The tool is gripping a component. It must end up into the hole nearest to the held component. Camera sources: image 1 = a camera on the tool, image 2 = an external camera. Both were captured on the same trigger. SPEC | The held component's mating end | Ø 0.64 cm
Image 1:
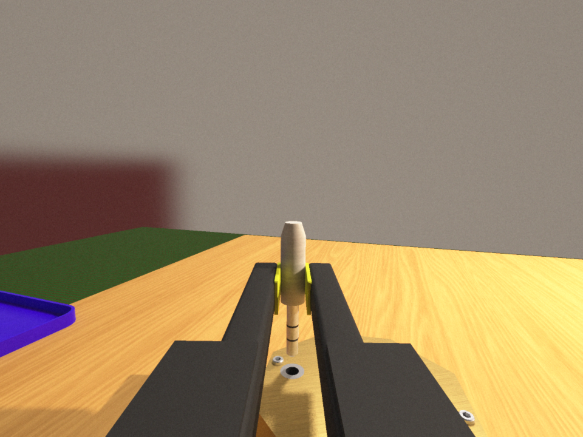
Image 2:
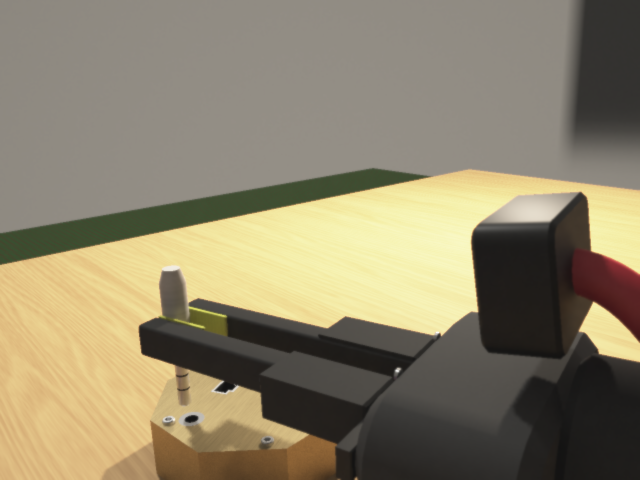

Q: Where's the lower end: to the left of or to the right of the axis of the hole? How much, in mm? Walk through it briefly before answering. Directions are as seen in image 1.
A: Lower end at (292, 354), hole at (292, 371)
Gap along the axis ≈ 7.5 mm
Pushed straight in, it lands at (292, 367)
Its miss has a component of 0.2 px left
Scale that way ≈ 1.88 px/mm
Offset = 0.2 / 1.88 = 0.1 mm
So: Left, 0.1 mm
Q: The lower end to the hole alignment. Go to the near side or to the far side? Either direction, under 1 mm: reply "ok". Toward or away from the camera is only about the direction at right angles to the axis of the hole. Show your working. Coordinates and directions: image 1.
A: Image 1: lower end at (292, 354), hole at (292, 371)
Image 2: lower end at (185, 404), hole at (191, 418)
Let g be the gap along the axis, d the offset away from image 1's camera, and s the offset to the right in image 1
s ≈ -0.1 mm
In image 1 it looks 8.0 mm out along the axis: 0.82 g + 0.57 d = 8.0
In image 2 it looks -2.3 mm across the axis (right is positive): -0.68 d + 0.74 s = -2.3
Solving: g = 7.5 mm, d = 3.3 mm
So: Near side
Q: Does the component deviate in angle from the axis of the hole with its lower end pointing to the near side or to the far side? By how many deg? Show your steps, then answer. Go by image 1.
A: Lower end at (292, 354)
50 mm back along its center line: (293, 263)
If it were straight, that would be at (293, 263)
The difference has a component of 0.0 px to the near side
At about 0.56 px/mm, that's 0.0 / 0.56 = 0.0 mm
Its top leans asin(0.0 / 50) = 0° that way
So: 0°
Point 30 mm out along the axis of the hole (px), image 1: (292, 317)
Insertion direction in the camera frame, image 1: [-0.01, 0.99, 0.14]
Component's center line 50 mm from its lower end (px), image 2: (175, 310)
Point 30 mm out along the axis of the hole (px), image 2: (186, 364)
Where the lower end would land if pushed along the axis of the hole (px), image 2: (186, 417)
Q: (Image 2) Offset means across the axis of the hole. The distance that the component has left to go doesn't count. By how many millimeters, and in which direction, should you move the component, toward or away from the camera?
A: 2.4 mm toward the camera
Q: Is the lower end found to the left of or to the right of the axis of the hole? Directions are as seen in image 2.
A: Left
